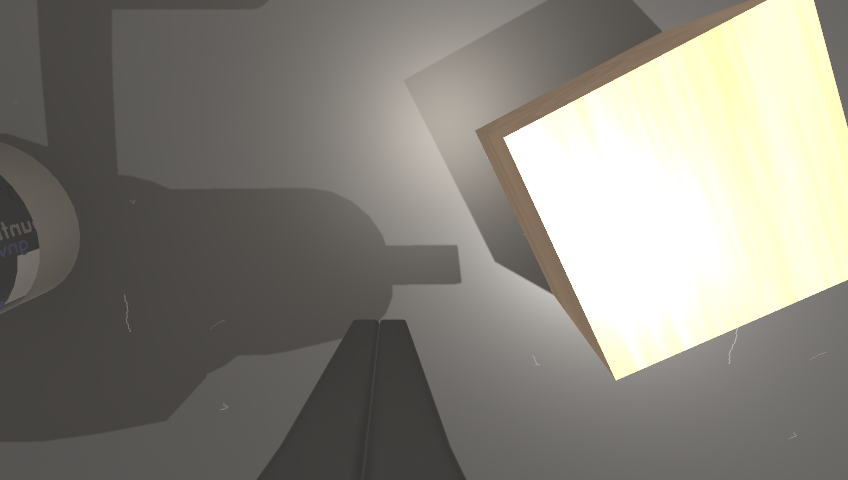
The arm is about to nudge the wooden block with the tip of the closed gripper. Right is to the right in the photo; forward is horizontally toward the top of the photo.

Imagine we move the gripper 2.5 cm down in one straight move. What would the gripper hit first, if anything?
Nothing

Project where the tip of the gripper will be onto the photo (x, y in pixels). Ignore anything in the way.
(389, 299)

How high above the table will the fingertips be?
1.6 cm
